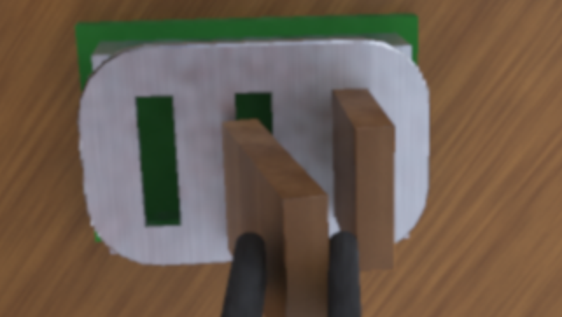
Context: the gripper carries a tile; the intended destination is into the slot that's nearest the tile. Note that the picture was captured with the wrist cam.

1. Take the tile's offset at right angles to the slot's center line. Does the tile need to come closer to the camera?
Yes.
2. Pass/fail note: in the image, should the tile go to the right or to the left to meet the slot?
To the right
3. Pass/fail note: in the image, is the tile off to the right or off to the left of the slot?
Off to the left
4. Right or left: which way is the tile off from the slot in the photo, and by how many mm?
Left, 3.5 mm
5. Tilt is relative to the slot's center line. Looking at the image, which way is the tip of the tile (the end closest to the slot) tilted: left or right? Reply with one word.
left
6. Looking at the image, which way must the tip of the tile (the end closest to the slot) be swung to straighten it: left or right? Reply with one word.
right
